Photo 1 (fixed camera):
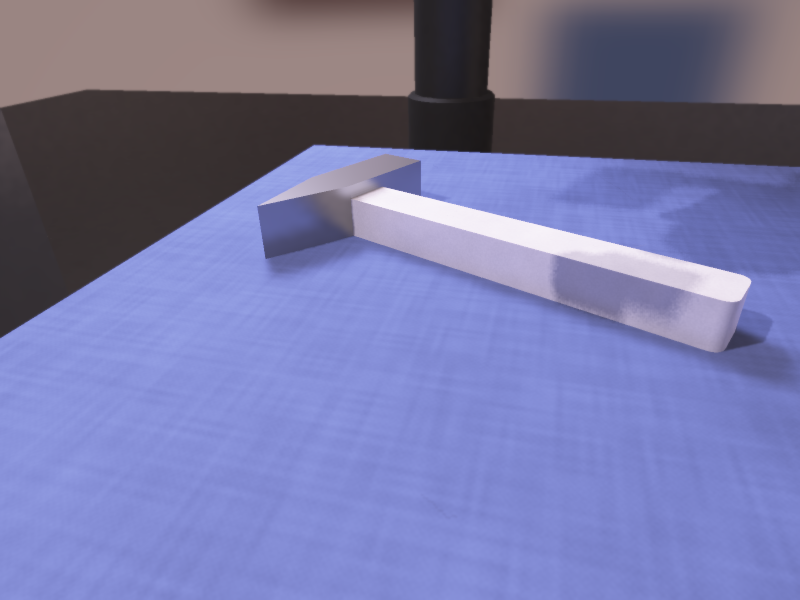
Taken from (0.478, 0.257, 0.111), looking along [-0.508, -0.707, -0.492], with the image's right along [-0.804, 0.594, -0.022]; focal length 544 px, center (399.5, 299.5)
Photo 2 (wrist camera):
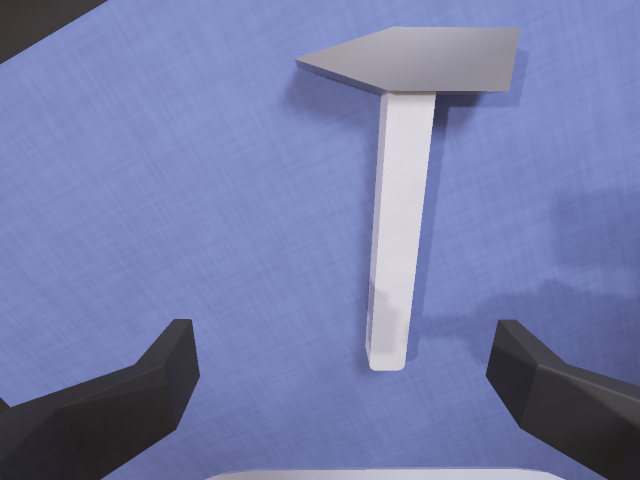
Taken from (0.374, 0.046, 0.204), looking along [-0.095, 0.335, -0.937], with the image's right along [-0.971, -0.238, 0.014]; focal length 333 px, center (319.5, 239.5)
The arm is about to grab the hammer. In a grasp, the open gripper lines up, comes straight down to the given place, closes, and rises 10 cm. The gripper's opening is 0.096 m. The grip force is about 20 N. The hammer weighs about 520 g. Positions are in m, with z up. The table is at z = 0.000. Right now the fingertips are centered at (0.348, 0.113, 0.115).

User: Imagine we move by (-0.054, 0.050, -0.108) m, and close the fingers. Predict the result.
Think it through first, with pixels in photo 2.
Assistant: Open fingertips: (318, 319) and (455, 319)
Their height above the table: 0.007 m
Way in: clear.
The fingers overlap it by 0.013 m from their tips.
Width at the pads: 0.023 m
Once gripped, the pads press on it head-on.
Weight: about 520 g
Center of mass: (415, 85), 0.148 m horizontally from the middle of where it's gripped
That's more twist than the pads can resist.
Answer: It swings in the fingers, since they grip too far from its center of mass.
